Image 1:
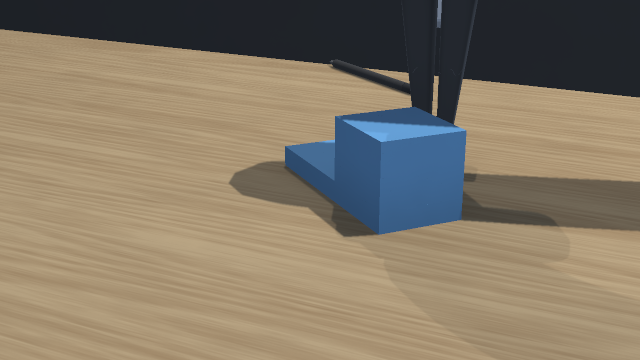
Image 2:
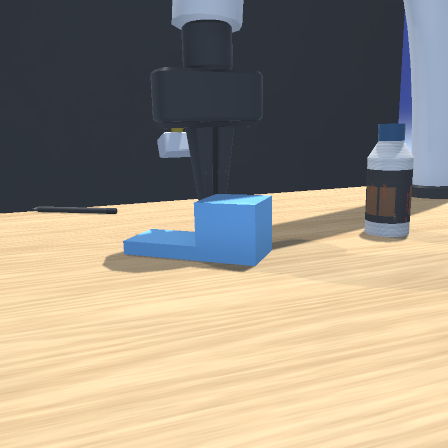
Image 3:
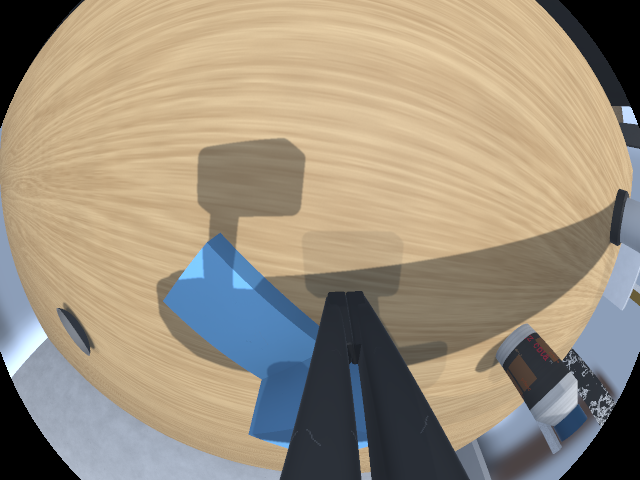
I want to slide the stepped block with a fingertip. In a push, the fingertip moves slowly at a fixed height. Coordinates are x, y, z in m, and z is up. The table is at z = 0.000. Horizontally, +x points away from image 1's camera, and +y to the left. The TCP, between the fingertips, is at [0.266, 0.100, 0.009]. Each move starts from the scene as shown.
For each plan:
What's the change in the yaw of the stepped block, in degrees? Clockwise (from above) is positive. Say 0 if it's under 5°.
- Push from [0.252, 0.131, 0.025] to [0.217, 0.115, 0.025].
26
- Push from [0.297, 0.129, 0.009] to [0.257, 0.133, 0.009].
-15
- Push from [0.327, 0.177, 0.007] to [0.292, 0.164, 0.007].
0
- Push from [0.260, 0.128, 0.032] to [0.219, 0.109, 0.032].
27
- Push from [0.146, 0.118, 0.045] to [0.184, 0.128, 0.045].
0
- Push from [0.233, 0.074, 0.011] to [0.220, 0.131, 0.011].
0
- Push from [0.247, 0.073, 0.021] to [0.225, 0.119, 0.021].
0
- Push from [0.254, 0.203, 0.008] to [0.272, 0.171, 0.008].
19
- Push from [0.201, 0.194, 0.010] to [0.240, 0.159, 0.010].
29
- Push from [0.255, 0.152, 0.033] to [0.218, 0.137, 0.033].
0
